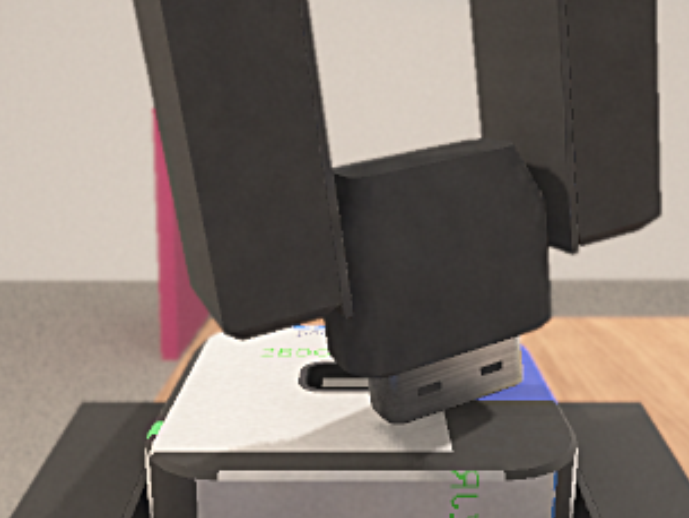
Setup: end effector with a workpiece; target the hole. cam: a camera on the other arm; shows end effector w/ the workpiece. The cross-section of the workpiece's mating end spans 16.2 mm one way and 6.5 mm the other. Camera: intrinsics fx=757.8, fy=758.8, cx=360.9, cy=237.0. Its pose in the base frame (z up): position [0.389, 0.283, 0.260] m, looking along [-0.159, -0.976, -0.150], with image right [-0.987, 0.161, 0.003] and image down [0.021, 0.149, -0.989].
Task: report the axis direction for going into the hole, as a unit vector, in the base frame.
[-0.02, -0.09, -1.00]
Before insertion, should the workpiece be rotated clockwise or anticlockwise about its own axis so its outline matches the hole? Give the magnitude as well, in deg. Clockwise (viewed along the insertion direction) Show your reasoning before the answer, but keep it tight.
Across its tip, its midline runs from (378, 416) to (513, 371)
Matched to the hole, that would run from (371, 401) to (525, 383)
So it's rolled about 23° anticlockwise
Final answer: 23° clockwise
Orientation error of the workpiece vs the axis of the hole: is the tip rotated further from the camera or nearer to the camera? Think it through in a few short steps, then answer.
If it were straight, the workpiece would be seen about 65° from end-on
It's seen about 62° from end-on
Its back end leans 65 - 62 = 3° nearer to the camera, so its tip points further from the camera
Final answer: Further
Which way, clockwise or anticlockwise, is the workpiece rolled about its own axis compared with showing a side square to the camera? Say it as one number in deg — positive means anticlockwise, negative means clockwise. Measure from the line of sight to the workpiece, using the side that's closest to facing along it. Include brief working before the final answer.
Across its tip, its midline runs from (378, 416) to (513, 371)
Square to the camera, that would run from (371, 399) to (525, 385)
So it's rolled about 26° anticlockwise
Final answer: 26
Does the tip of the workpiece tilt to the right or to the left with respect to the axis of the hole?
Right
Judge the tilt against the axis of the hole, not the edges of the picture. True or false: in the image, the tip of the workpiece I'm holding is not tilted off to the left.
True
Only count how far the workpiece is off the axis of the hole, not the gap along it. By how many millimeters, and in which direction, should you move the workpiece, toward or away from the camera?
6.4 mm away from the camera
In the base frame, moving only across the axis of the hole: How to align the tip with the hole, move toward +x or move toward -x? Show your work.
Move to the right ≈ -7.5 mm, along [-0.97, 0.23, 0.00]
Move further from the camera ≈ 6.4 mm, along [-0.23, -0.97, 0.09]
x: -7.5 × -0.97 + 6.4 × -0.23 = 5.8 mm
Final answer: +x
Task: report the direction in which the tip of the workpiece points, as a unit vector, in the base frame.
[-0.15, -0.10, -0.98]
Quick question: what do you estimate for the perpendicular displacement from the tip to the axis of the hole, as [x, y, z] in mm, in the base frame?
[5.9, -7.9, 0.6]
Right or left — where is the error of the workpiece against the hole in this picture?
Right
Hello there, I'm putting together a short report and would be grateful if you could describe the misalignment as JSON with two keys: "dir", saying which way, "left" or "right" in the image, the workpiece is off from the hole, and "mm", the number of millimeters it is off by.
{"dir": "right", "mm": 7.5}
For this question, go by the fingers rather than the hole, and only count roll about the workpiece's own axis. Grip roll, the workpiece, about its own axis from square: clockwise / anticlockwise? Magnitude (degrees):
0°
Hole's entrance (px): (379, 376)
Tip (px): (448, 392)
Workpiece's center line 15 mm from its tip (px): (433, 257)
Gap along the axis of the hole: 1.2 mm
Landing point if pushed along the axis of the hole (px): (447, 403)
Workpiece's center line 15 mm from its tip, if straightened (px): (452, 254)
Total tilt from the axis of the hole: 8°
